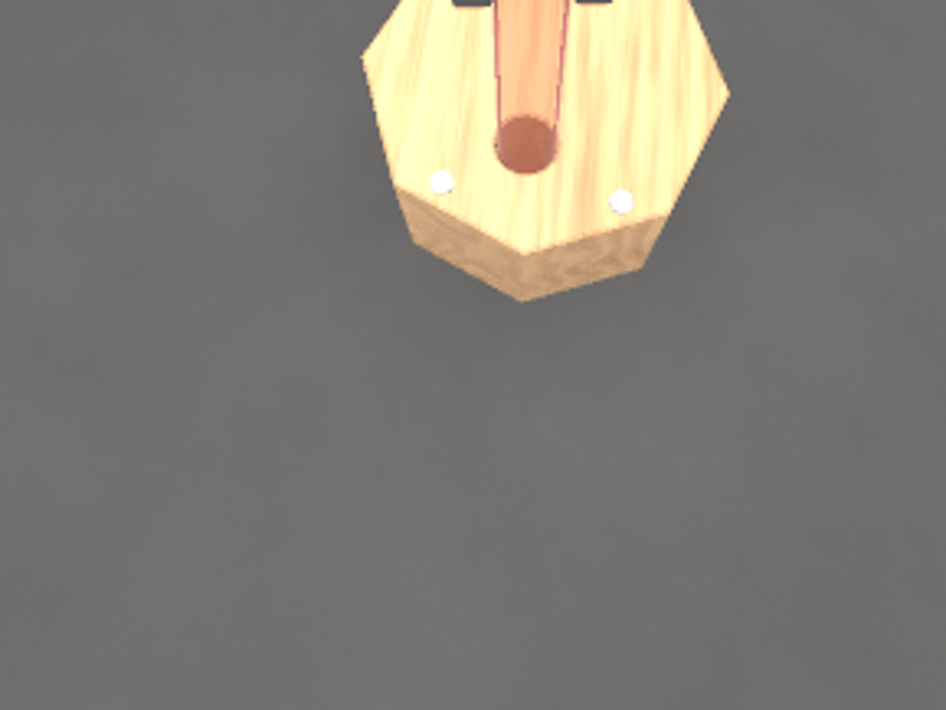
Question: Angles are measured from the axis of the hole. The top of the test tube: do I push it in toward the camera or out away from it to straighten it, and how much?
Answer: In toward the camera, 4 degrees
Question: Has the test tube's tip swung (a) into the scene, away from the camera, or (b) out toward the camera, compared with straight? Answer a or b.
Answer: b
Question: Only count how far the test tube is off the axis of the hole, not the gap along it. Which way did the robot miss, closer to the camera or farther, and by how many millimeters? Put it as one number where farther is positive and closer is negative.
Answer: -3 mm
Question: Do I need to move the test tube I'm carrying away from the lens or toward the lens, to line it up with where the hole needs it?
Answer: I need to move it away from the lens.
